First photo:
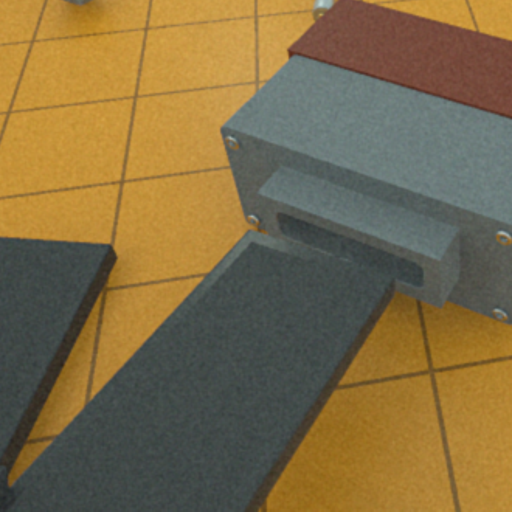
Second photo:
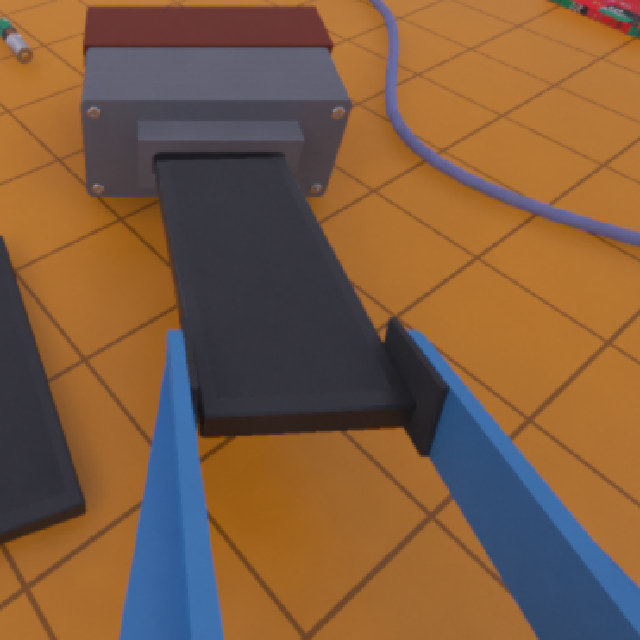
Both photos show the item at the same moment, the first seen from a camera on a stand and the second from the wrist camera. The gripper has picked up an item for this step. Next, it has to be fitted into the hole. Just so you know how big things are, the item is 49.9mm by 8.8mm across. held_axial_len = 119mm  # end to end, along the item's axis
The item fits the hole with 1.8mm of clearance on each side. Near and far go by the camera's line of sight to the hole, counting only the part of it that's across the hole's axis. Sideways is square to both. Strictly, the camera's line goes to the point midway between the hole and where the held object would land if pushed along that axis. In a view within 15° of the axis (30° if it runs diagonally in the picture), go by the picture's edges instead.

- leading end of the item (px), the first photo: x=320, y=261
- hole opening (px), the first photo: x=348, y=250
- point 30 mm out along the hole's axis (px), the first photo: x=296, y=322
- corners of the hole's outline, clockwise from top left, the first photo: x=275, y=211, x=422, y=266, x=423, y=290, x=281, y=235
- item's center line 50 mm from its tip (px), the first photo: x=223, y=387
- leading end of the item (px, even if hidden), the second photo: x=219, y=168
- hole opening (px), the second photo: x=218, y=165
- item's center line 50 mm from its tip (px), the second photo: x=246, y=245
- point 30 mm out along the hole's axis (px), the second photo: x=225, y=214
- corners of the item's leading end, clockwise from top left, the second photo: x=156, y=161, x=283, y=157, x=280, y=175, x=156, y=179
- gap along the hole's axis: 12.4 mm
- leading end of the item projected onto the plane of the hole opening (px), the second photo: x=216, y=149
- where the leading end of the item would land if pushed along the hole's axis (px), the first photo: x=341, y=232

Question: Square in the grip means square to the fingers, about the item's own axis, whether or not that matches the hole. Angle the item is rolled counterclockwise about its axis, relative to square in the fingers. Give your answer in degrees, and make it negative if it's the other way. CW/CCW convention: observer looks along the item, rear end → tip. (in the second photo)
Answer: 0.3

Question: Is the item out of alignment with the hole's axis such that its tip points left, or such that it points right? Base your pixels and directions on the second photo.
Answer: left

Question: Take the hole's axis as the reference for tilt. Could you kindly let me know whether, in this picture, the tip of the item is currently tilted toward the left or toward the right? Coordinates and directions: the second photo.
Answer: The tip is tilted toward the left.

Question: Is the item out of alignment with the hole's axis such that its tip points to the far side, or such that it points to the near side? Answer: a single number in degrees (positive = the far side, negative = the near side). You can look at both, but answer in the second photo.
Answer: 7.5

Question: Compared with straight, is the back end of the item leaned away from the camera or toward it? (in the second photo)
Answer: Toward the camera

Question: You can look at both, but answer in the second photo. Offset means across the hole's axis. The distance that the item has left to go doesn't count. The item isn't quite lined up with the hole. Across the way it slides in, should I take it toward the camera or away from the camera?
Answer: away

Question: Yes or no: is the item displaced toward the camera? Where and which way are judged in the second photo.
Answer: Yes

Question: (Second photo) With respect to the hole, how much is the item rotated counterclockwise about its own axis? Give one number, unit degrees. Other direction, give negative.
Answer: 0.0

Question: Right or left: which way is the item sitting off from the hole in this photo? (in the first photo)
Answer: left

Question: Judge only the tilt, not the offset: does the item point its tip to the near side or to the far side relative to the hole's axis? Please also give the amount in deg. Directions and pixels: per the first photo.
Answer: far side, 9.1°

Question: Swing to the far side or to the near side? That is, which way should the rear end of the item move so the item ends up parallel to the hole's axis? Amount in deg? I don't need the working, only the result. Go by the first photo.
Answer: far side, 9.1°
